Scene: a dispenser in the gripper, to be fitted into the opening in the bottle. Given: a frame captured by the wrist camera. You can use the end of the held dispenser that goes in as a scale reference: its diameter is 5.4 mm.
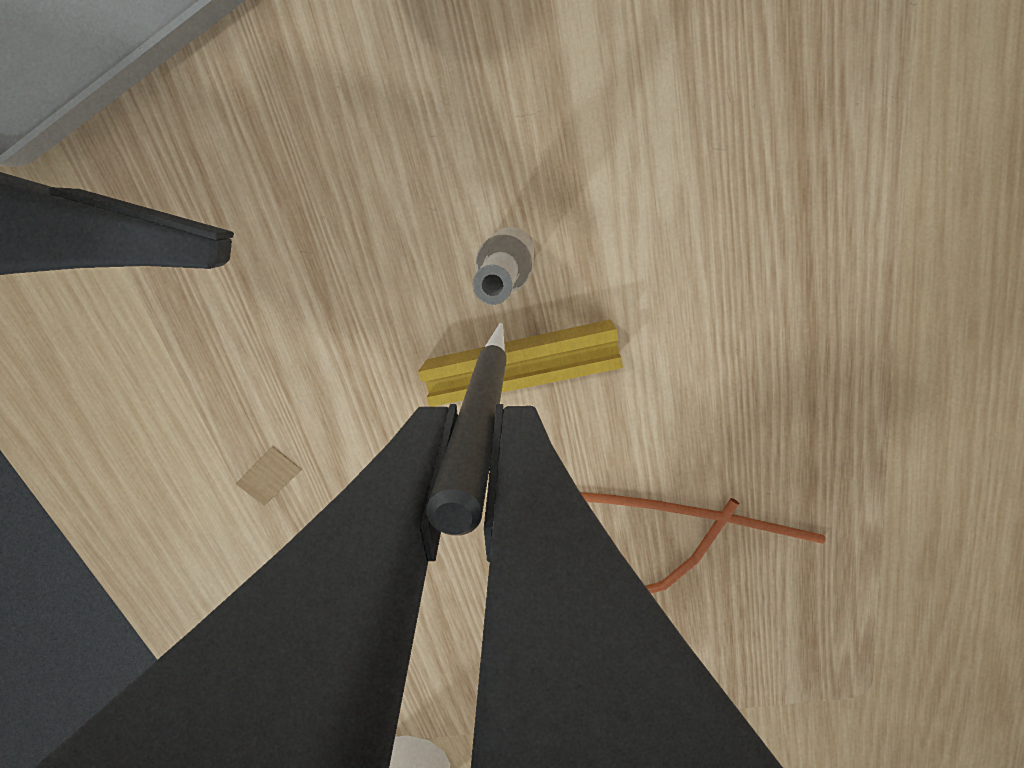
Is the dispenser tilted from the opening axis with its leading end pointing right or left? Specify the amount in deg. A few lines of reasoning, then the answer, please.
Leading end at (500, 324)
50 mm back along its center line: (483, 393)
If it were straight, that would be at (480, 394)
The difference has a component of 3.9 px right
At about 5.54 px/mm, that's 3.9 / 5.54 = 0.7 mm
Its rear end leans asin(0.7 / 50) = 1° that way, so its leading end points left
So: 1° left

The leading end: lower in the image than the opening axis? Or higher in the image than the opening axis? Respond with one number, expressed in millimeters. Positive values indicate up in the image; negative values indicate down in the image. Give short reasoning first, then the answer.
Leading end at (500, 324), opening at (492, 285)
Gap along the axis ≈ 12.0 mm
Pushed straight in, it lands at (503, 314)
Its miss has a component of 29.6 px down in the image
Scale that way ≈ 3.32 px/mm
Offset = 29.6 / 3.32 = 8.9 mm
So: -8.9
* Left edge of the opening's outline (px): (481, 285)
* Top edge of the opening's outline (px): (492, 274)
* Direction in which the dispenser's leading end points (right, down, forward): [0.04, -0.37, 0.93]
